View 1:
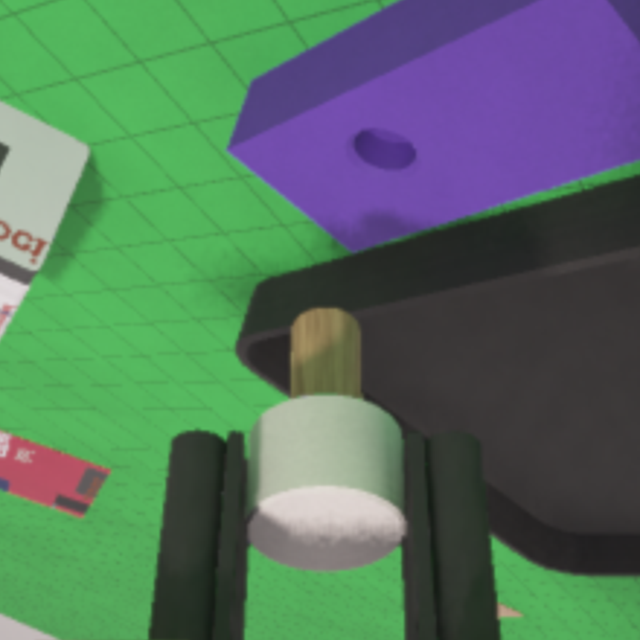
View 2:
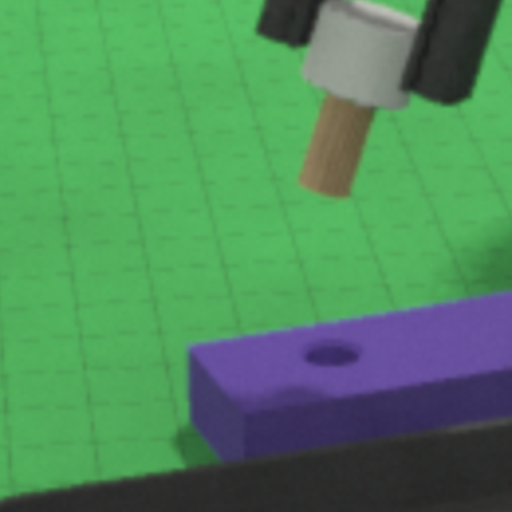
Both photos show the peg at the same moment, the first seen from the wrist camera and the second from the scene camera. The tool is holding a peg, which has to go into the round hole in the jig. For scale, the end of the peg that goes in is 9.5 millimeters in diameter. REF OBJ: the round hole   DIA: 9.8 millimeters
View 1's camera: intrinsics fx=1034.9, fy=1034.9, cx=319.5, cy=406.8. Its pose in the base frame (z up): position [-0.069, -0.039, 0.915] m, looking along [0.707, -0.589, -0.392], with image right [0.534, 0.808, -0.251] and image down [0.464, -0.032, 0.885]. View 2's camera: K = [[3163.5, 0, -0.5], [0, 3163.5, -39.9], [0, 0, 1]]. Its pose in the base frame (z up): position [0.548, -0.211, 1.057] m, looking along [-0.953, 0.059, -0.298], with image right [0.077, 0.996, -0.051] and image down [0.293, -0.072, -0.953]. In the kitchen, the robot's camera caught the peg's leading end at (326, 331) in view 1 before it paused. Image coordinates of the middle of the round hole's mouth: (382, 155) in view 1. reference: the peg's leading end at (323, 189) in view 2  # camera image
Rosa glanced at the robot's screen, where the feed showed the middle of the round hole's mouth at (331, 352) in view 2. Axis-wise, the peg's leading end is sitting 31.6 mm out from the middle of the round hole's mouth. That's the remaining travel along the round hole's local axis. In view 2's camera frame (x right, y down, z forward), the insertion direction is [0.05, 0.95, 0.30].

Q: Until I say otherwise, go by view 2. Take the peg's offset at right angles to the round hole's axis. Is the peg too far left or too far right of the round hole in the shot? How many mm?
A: Left, 0.8 mm
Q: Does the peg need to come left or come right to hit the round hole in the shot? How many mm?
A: Right, 0.8 mm
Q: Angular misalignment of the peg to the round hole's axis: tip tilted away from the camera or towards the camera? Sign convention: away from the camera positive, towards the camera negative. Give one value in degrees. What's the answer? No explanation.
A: -7.2
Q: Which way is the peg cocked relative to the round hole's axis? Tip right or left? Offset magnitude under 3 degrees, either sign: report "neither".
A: Left
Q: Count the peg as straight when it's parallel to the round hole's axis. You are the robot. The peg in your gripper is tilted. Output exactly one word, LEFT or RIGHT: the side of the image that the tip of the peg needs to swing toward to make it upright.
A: RIGHT
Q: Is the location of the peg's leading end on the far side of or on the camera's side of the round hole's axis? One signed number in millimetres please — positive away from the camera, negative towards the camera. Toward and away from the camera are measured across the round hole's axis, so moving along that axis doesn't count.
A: +0.3
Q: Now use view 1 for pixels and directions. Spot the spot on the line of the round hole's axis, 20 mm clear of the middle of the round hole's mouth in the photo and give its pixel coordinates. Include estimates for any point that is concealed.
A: (351, 264)
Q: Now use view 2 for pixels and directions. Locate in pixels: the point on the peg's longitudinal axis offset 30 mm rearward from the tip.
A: (373, 30)
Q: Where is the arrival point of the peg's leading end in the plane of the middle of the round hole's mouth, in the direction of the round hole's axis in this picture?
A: (327, 351)
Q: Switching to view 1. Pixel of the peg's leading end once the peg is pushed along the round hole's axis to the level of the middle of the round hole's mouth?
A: (377, 153)
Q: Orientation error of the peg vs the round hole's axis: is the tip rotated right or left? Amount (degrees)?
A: Left, 11.9 degrees
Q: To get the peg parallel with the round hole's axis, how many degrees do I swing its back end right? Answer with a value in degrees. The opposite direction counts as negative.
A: -11.9
